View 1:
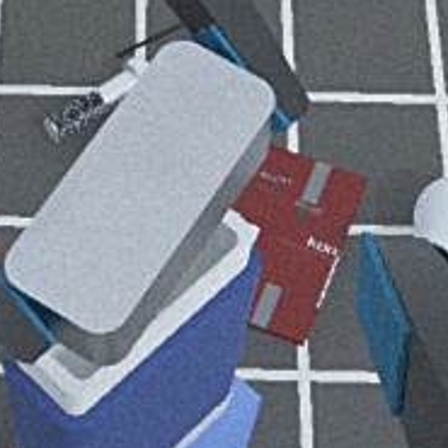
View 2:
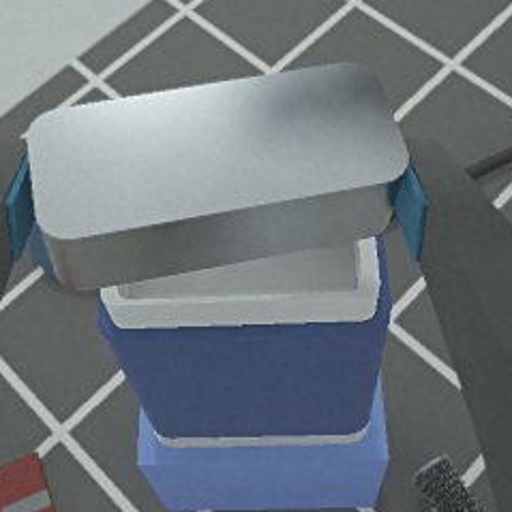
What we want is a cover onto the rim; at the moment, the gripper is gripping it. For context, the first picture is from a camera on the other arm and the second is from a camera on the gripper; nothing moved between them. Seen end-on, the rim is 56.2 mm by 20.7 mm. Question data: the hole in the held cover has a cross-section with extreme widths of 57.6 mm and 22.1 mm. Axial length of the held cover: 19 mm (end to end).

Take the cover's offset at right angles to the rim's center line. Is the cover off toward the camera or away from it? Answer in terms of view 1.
away
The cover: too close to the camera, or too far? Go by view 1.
Too far
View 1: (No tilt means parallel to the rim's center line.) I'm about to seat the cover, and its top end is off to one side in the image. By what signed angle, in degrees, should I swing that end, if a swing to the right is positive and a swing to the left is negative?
3°
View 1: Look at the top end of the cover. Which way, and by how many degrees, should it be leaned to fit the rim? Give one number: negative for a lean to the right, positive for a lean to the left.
-3°
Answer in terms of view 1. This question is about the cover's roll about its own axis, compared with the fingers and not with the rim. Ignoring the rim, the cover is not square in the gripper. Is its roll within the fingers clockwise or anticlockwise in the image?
Anticlockwise
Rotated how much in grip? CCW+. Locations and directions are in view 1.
+12°
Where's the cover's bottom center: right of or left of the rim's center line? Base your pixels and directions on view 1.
Right
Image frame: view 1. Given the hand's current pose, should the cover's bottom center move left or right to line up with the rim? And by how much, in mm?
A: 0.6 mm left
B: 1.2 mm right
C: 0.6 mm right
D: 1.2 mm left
D
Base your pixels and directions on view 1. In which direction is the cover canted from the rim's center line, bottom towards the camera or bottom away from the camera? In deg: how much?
4 degrees away
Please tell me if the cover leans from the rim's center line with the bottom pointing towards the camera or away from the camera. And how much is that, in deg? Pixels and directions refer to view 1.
4 degrees away
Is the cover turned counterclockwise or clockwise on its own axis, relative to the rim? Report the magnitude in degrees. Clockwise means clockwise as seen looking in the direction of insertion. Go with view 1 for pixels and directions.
12 degrees counterclockwise
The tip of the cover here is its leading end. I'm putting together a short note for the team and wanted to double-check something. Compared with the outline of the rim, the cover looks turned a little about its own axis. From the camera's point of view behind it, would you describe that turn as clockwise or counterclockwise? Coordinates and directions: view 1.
Counterclockwise
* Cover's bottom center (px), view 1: (144, 223)
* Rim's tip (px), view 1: (135, 282)
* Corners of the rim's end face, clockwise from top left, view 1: (6, 334), (191, 175), (258, 233), (74, 399)
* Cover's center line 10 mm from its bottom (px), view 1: (143, 201)
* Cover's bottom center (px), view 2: (216, 203)
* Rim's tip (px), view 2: (238, 254)
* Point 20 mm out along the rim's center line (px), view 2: (230, 207)
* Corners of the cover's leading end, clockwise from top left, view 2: (42, 175), (356, 121), (397, 233), (57, 297)
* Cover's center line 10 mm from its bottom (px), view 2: (216, 174)
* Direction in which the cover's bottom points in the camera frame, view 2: [0.00, 0.54, 0.84]
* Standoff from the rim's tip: 22.6 mm
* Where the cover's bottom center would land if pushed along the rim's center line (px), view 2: (226, 257)
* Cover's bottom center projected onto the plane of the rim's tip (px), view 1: (141, 273)
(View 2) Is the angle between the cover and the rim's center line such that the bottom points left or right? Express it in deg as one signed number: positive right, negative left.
-5
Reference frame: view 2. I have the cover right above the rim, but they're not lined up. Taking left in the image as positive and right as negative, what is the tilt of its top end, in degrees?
-5°
